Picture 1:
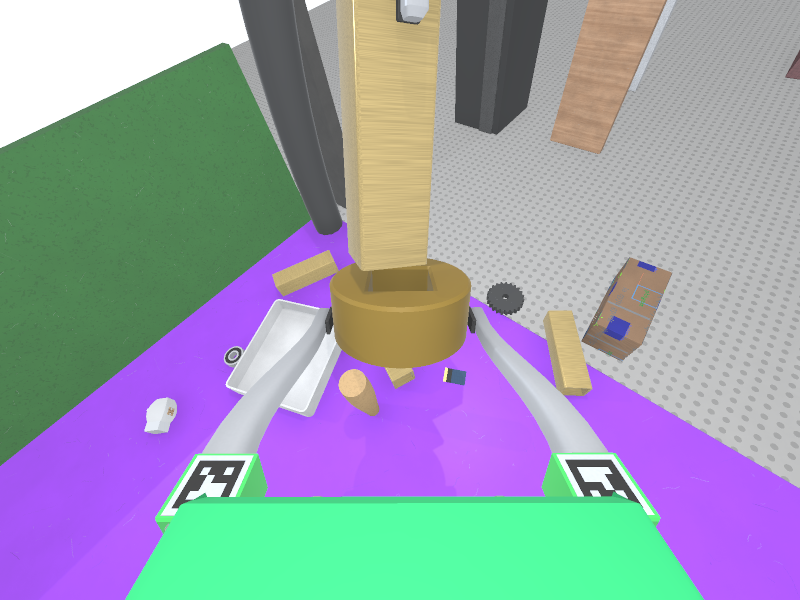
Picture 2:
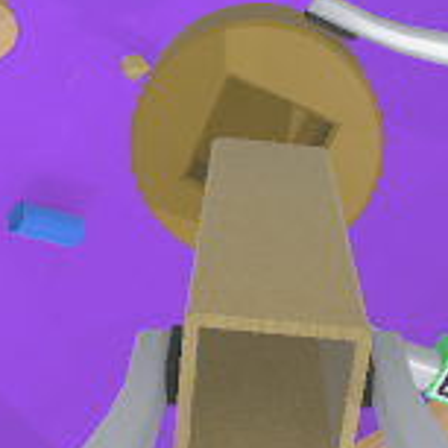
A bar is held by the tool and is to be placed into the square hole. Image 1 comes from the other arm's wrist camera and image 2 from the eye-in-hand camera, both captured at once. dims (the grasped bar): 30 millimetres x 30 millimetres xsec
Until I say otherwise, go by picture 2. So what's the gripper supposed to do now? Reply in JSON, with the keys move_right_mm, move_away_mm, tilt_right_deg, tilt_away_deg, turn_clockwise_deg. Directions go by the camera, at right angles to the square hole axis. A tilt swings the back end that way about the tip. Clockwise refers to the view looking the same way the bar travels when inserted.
{"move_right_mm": -1.4, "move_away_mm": -8.3, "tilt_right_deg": 0, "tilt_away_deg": 1, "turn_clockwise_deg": 19}
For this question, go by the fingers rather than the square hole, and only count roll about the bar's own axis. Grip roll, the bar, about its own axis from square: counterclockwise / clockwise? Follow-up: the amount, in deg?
clockwise, 6 degrees
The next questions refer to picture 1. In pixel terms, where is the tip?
[385, 257]
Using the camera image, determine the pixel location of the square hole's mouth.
[400, 277]
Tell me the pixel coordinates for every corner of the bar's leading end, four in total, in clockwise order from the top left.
[347, 251], [404, 246], [428, 264], [362, 271]
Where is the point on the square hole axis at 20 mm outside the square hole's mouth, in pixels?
[400, 238]
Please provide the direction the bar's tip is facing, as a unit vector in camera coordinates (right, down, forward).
[-0.01, 0.91, 0.41]
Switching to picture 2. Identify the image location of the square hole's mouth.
[259, 152]
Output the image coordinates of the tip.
[265, 197]
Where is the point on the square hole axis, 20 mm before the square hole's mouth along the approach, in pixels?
[259, 176]
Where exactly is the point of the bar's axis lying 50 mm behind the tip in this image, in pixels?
[266, 274]
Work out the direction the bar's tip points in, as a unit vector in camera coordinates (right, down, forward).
[0.00, -0.41, 0.91]
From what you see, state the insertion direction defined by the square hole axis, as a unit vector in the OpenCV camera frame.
[0.01, -0.43, 0.91]
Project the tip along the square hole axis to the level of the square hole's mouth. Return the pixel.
[264, 181]
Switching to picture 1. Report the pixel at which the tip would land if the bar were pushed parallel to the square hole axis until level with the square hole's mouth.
[386, 281]
